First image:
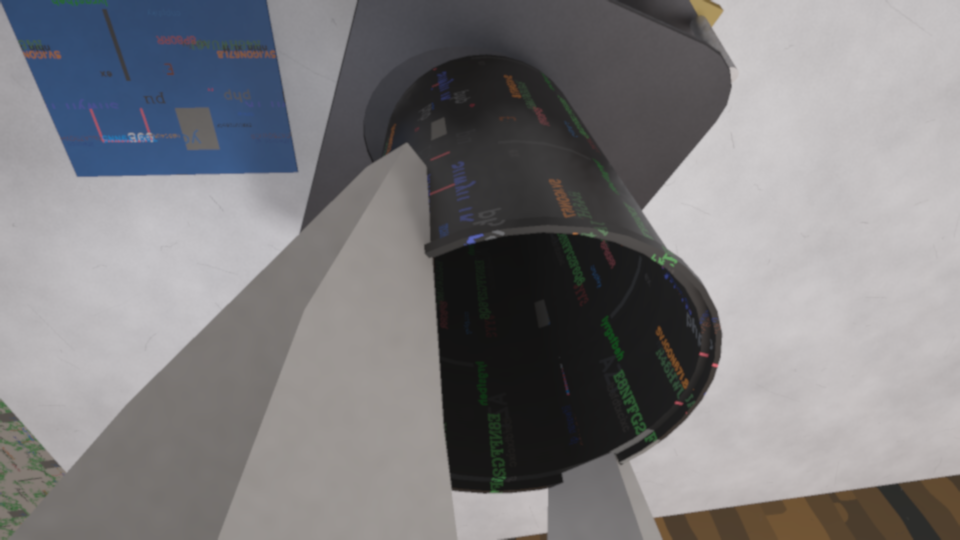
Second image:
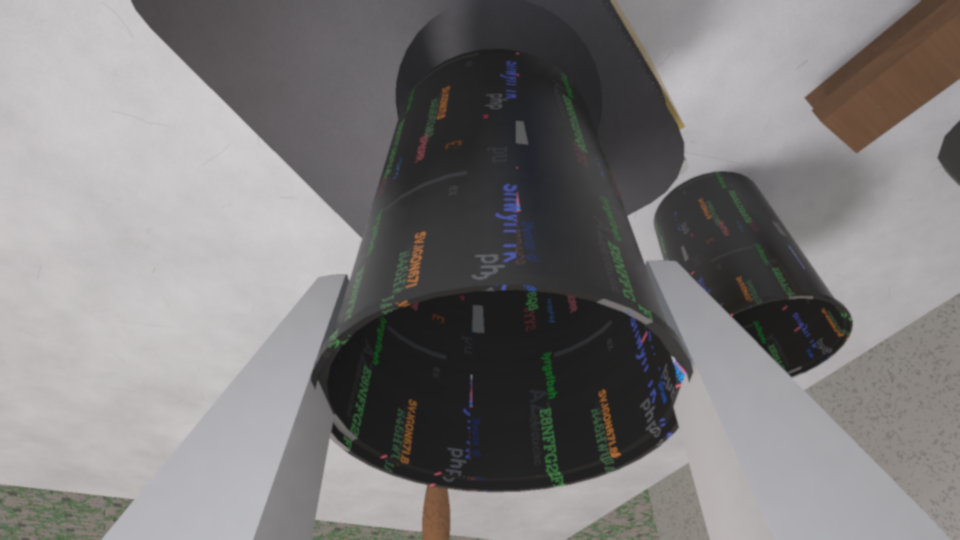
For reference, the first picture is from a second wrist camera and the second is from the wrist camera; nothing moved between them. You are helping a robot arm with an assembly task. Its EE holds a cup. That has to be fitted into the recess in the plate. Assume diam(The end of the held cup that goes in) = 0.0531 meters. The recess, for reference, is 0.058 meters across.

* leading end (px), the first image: [482, 151]
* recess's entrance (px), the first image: [463, 140]
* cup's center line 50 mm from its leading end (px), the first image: [502, 263]
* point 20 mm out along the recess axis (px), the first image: [462, 185]
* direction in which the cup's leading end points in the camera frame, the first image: [-0.09, -0.62, 0.78]
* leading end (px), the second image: [494, 142]
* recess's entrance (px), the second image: [497, 108]
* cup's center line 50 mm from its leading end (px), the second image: [498, 274]
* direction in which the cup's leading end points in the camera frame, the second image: [-0.01, -0.70, 0.71]
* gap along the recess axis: 9.3 mm
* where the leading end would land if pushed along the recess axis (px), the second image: [497, 129]
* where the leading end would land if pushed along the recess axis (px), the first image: [482, 131]

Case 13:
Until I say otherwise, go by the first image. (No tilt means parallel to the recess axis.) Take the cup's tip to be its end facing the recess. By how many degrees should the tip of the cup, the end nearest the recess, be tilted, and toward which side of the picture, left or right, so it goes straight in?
4° to the right

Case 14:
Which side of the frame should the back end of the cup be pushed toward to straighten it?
Left

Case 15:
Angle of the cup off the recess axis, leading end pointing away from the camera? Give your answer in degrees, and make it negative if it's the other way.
9

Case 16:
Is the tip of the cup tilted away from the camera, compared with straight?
Yes

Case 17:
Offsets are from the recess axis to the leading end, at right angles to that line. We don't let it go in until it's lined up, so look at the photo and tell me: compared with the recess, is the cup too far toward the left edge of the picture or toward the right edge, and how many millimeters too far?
Toward the right edge, 5.3 mm

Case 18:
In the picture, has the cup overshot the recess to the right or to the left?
It has overshot to the right.

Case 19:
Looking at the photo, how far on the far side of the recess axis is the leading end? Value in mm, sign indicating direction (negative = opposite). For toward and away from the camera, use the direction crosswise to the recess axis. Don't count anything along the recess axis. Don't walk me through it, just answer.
-3.3

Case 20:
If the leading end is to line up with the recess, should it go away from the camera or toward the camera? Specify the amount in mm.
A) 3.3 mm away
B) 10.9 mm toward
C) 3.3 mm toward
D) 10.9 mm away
A

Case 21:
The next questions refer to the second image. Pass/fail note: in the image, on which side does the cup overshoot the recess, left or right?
Right

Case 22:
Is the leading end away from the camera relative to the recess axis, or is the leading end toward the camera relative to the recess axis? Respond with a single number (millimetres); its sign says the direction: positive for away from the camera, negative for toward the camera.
6.1
